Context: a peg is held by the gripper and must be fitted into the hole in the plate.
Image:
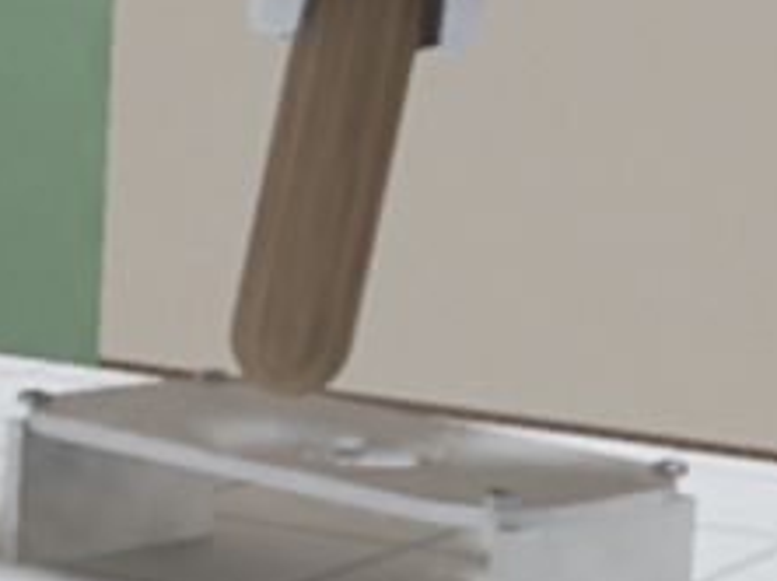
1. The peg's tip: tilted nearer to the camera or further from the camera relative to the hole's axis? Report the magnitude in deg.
4 degrees nearer
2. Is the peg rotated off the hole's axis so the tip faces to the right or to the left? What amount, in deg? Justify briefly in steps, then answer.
Tip at (278, 395)
50 mm back along its center line: (359, 21)
If it were straight, that would be at (297, 13)
The difference has a component of 61.8 px to the right
At about 7.74 px/mm, that's 61.8 / 7.74 = 8.0 mm
Its back end leans asin(8.0 / 50) = 9° that way, so its tip points to the left
Answer: 9 degrees left
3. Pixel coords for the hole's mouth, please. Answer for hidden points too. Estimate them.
(369, 450)
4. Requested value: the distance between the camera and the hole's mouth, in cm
44.3 cm
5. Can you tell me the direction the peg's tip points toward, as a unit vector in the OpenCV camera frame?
[-0.21, 0.98, 0.02]
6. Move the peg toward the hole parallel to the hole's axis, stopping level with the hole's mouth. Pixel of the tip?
(274, 483)
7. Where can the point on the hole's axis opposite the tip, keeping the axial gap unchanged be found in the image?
(374, 368)
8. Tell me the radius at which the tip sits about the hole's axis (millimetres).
29.5
